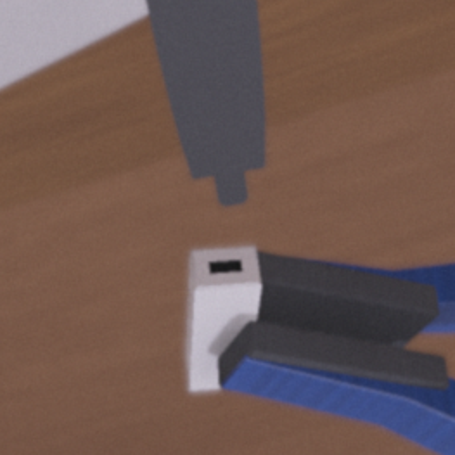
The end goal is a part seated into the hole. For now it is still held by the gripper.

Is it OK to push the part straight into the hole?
No. Swing the part's rear end 9° to the right and 3° nearer to the camera, pivoting on its tip. Move the part 1 mm further from the camera. Then guide it straight in.
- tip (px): (233, 202)
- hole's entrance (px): (225, 266)
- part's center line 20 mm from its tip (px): (215, 88)
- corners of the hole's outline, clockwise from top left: (209, 262), (240, 260), (241, 270), (210, 273)
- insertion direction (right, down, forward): [0.00, 0.47, 0.88]
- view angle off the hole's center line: 32°
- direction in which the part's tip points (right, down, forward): [0.15, 0.52, 0.84]
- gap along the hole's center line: 17 mm
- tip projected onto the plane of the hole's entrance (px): (226, 276)
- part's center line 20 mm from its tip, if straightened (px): (243, 96)
